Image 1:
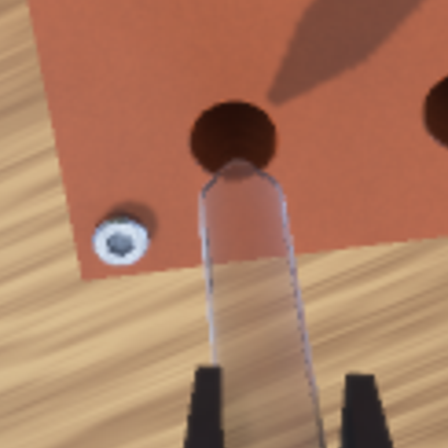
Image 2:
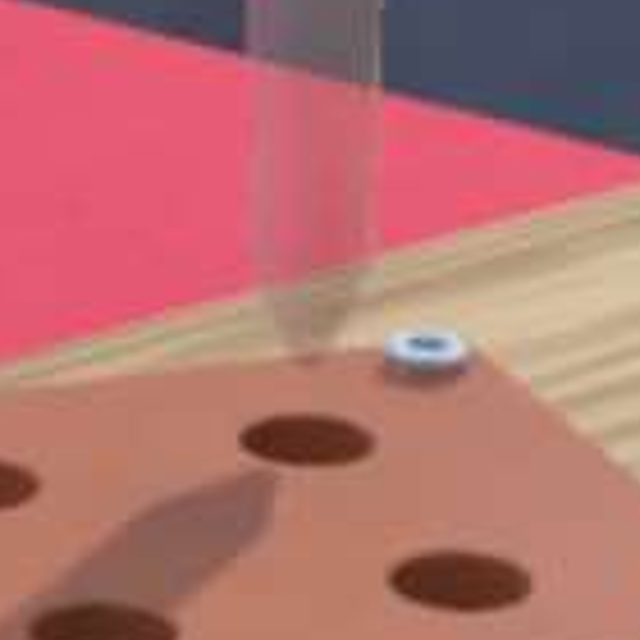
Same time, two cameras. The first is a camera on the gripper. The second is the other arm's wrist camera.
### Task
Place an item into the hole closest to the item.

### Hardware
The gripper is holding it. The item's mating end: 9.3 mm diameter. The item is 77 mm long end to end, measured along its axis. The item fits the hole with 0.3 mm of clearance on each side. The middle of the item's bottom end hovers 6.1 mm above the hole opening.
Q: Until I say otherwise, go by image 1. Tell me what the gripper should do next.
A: It's lined up and straight, so guide it straight in.

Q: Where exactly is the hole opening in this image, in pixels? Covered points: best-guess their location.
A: (234, 141)

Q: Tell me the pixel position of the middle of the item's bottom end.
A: (237, 168)

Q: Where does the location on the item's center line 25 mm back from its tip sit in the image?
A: (252, 286)

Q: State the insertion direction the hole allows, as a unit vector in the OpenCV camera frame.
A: [0.03, -0.42, 0.90]

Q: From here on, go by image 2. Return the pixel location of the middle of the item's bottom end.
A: (307, 362)

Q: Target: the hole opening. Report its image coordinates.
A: (306, 439)

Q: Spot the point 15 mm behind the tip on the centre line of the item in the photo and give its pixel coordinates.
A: (311, 169)

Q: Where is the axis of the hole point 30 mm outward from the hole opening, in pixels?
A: (324, 50)

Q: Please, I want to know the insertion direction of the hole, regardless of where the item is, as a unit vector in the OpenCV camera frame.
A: [-0.04, 0.92, 0.40]

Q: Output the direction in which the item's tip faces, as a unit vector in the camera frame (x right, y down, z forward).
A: [-0.01, 0.91, 0.42]

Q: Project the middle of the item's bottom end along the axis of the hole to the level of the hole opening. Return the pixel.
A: (304, 439)

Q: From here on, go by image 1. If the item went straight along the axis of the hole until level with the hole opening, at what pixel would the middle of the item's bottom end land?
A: (235, 141)

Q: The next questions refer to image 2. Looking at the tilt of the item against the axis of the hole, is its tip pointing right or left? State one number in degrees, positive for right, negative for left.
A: 1
